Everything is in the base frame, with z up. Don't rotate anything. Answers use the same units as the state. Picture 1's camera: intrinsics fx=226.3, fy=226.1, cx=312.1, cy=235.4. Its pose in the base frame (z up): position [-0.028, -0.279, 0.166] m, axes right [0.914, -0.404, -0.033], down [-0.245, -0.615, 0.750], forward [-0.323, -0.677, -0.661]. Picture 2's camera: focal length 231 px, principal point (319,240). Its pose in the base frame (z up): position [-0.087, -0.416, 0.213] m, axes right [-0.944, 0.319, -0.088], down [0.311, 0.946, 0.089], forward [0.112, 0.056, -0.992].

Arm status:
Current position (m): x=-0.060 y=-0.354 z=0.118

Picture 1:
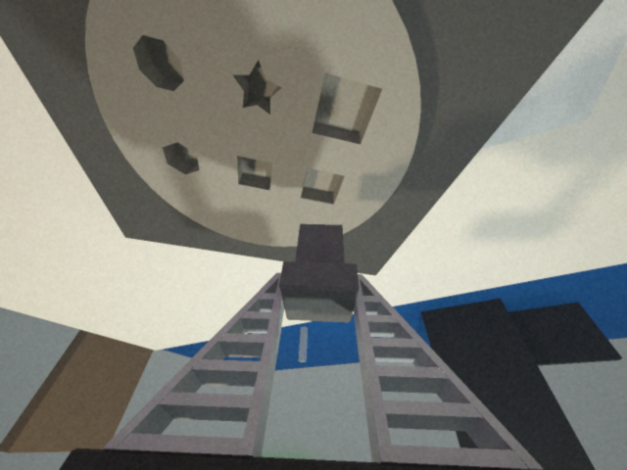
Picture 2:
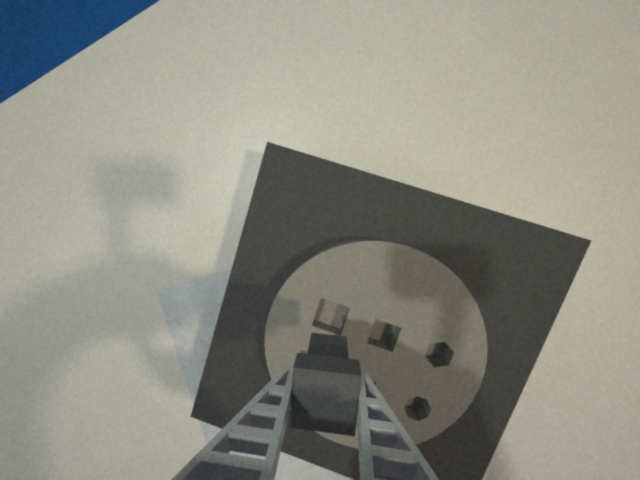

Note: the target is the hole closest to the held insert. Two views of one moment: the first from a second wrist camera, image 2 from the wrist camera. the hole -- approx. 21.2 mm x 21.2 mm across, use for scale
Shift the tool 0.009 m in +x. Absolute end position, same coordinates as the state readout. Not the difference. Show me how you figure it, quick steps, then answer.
Now at x=-0.060 y=-0.354 z=0.118
Move by x=0.009 y=0.000 z=0.000
x: -0.060 + 0.009 = -0.051
y: -0.354 + 0.000 = -0.354
z: 0.118 + 0.000 = 0.118
So: x=-0.051 y=-0.354 z=0.118
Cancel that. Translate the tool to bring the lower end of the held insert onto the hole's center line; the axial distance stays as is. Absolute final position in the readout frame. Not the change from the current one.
x=-0.060 y=-0.355 z=0.118
